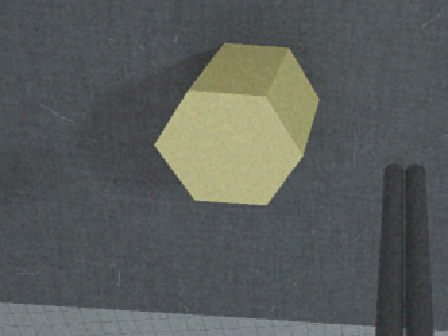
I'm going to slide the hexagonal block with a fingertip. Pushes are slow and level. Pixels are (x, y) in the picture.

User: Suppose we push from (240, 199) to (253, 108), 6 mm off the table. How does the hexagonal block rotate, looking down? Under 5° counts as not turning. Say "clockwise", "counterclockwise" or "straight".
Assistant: straight
